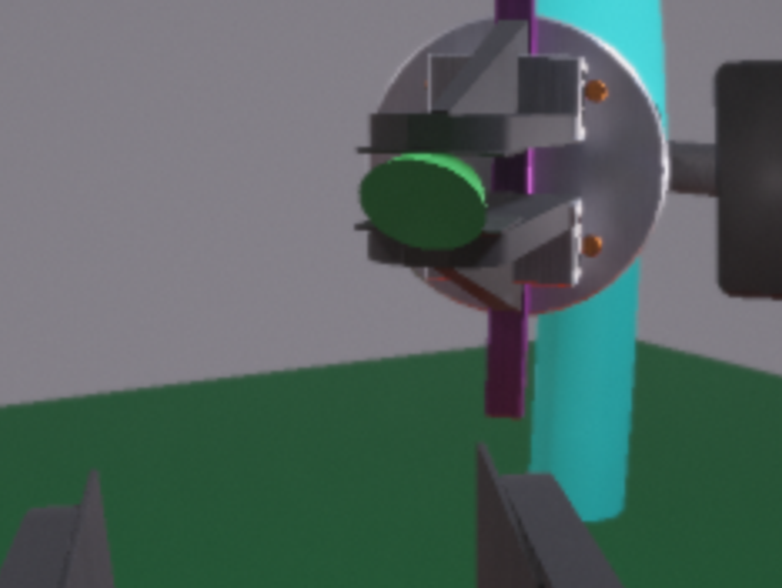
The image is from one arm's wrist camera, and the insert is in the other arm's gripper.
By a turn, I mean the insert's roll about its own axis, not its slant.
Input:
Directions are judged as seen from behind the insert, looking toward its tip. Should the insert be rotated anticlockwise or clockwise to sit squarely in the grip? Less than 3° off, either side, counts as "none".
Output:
Clockwise
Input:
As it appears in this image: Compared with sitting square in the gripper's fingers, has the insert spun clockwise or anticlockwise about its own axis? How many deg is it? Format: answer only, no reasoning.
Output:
Clockwise, 15°
